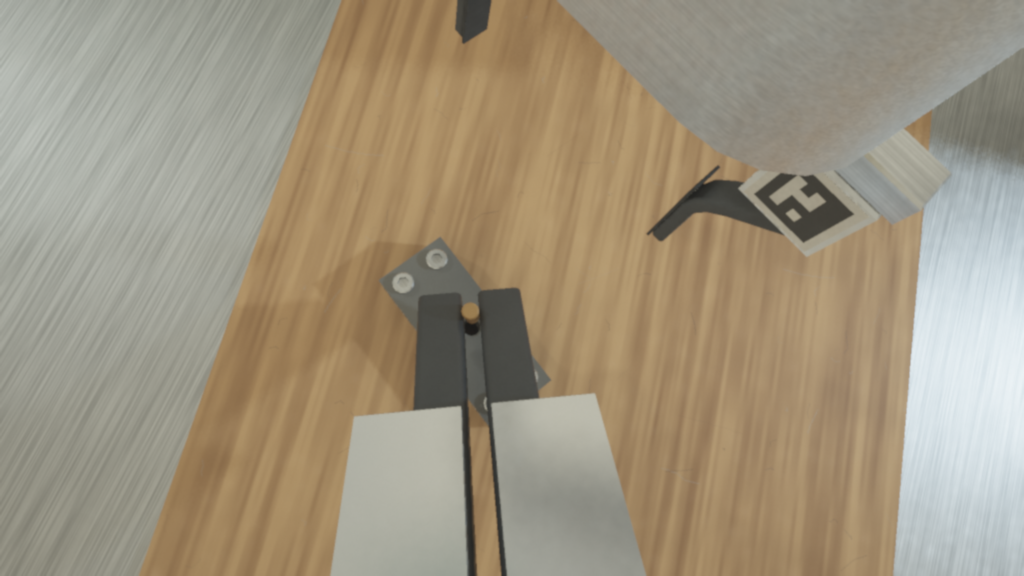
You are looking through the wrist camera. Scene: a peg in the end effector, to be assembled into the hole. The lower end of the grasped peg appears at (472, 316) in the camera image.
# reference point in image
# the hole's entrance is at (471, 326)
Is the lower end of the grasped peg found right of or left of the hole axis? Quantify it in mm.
0.2 mm right
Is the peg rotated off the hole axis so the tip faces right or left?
Right
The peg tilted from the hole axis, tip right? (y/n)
Yes
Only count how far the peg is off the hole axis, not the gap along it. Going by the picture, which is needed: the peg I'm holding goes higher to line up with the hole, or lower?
lower
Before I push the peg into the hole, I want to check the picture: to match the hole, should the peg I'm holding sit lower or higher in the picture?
lower
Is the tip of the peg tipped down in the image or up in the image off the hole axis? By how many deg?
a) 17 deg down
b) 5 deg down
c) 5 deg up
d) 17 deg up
c
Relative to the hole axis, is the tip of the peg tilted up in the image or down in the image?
Up
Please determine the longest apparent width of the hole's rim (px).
18
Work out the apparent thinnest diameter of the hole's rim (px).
17
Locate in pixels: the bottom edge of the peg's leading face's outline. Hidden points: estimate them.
(472, 323)
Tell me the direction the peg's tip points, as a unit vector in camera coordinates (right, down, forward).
[-0.05, 0.09, 0.99]
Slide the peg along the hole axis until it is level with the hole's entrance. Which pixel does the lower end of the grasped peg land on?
(472, 316)
